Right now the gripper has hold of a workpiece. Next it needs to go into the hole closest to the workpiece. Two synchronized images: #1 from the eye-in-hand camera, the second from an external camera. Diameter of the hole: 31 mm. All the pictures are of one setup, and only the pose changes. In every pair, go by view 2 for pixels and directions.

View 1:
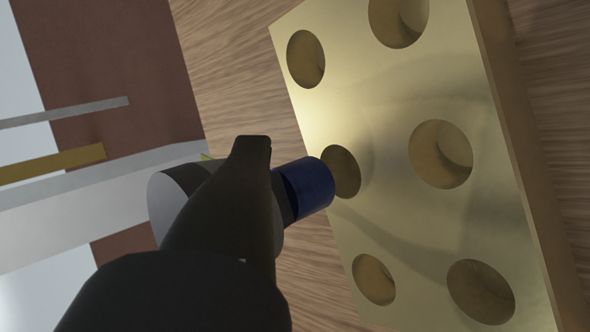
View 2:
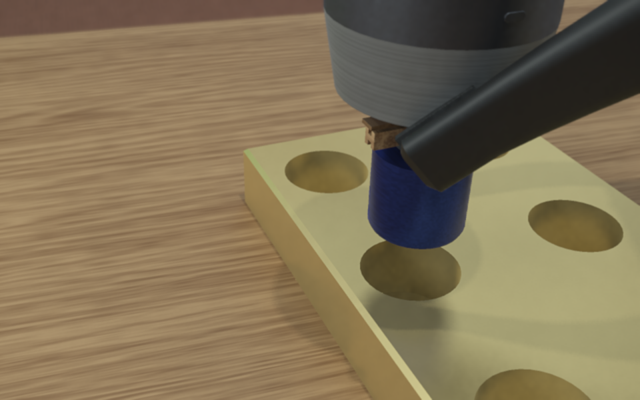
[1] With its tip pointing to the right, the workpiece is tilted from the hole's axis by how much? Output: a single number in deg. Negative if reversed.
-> 0.0
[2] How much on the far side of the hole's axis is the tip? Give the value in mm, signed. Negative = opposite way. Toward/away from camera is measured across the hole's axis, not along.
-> 0.0
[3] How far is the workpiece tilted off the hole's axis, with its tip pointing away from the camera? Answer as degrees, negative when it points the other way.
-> 0.0
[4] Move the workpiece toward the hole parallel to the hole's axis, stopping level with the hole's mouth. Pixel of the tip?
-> x=410, y=267

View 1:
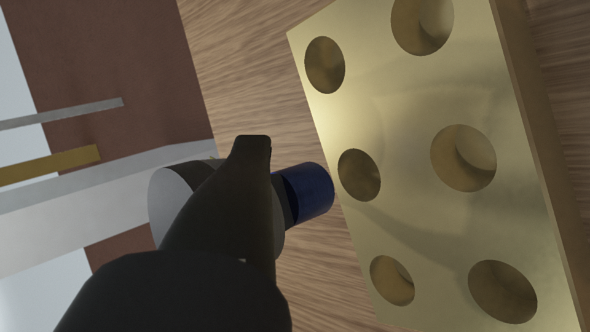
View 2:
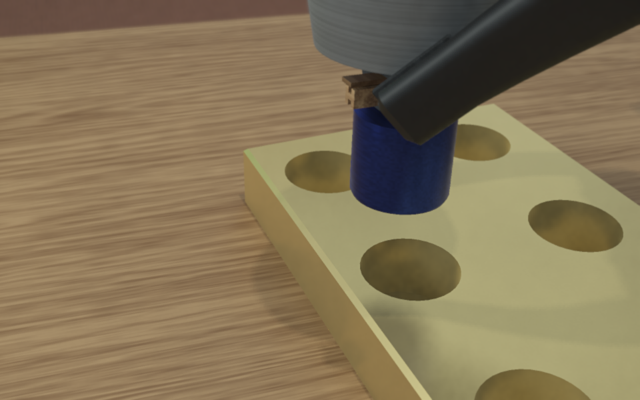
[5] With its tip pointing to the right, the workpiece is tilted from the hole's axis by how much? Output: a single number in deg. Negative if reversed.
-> 0.5
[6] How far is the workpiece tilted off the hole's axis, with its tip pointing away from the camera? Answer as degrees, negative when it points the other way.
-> -3.8
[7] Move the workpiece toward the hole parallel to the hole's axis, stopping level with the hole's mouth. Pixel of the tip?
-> x=391, y=266

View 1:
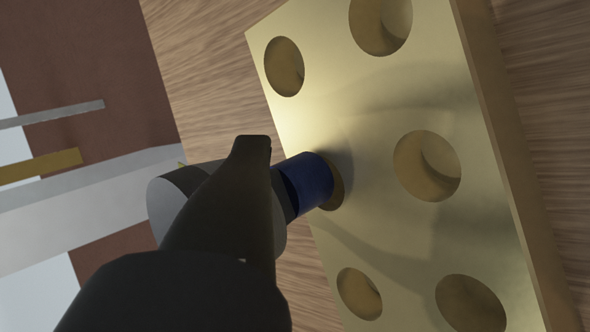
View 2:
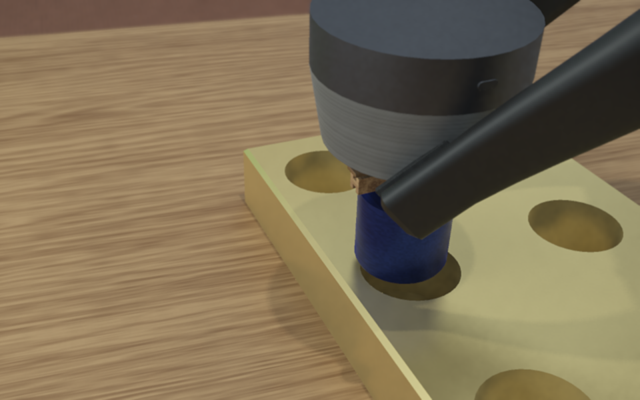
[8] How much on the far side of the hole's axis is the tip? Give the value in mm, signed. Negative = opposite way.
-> 3.3
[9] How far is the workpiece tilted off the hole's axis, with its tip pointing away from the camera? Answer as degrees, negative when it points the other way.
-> 2.5
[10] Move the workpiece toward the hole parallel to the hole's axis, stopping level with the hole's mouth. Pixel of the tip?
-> x=399, y=260

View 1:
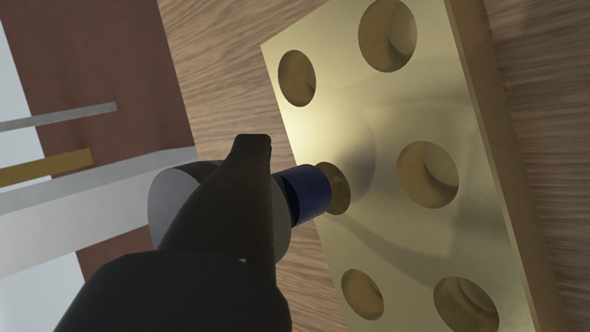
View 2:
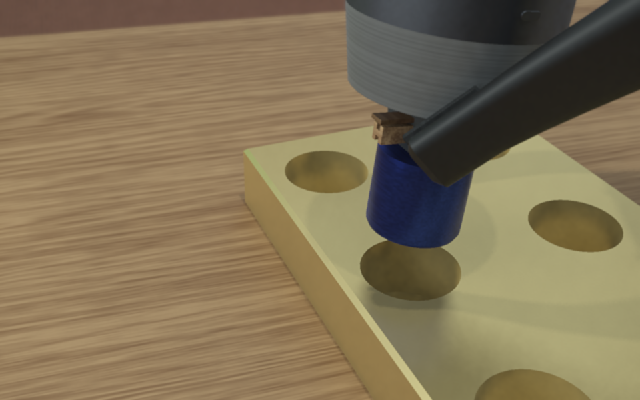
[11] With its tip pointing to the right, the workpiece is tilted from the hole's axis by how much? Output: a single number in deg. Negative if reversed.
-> -4.4
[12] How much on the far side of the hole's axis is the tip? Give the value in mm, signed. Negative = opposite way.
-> 3.8
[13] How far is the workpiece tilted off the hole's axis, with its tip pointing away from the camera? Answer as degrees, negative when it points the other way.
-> -5.6
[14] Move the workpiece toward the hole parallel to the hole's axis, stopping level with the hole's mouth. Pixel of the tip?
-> x=408, y=260

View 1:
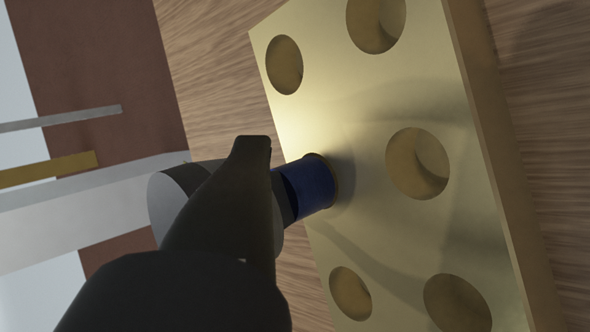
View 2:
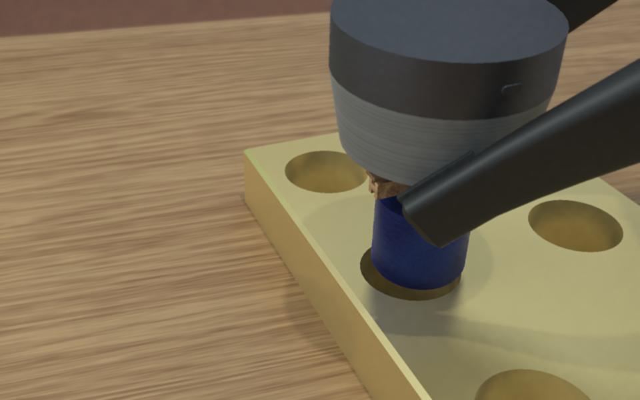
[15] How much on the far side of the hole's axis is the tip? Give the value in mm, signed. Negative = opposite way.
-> 1.4
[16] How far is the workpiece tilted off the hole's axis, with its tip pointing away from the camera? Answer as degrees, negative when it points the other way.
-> 2.2
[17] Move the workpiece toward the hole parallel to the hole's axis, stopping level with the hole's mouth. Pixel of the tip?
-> x=416, y=266
